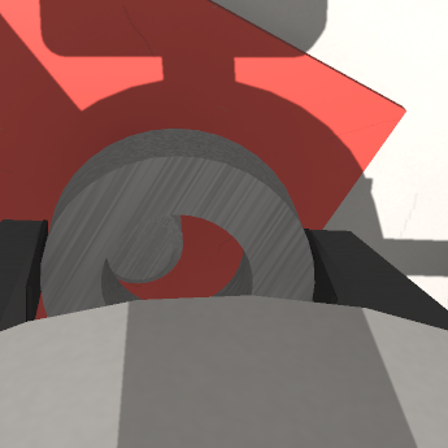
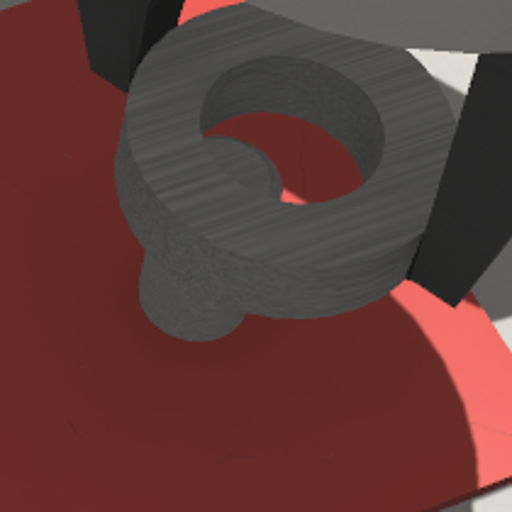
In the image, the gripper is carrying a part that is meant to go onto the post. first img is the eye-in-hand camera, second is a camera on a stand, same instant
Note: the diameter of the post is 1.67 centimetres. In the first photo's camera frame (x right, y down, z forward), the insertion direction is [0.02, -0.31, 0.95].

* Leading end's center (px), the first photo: [174, 245]
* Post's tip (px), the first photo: [137, 249]
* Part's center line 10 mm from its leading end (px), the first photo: [176, 275]
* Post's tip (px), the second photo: [224, 176]
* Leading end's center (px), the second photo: [275, 183]
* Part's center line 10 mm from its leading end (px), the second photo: [288, 140]
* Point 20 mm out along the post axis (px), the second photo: [247, 91]
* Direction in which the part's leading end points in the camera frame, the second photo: [-0.01, 0.59, 0.81]
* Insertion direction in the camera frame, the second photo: [0.00, 0.57, 0.82]
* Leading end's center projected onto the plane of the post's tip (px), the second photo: [272, 191]
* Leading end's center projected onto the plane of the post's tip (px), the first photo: [173, 239]
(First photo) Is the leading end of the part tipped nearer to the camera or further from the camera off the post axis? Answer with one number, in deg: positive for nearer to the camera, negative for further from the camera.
-2
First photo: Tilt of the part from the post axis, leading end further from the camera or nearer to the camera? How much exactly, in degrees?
Further, 2 deg
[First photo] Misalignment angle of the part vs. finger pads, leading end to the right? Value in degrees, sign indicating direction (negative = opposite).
0
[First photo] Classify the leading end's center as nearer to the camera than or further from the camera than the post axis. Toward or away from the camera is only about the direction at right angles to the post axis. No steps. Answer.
Nearer
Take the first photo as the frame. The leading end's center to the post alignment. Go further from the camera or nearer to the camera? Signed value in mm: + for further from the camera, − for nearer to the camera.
1.8
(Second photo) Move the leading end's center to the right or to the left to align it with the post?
Left
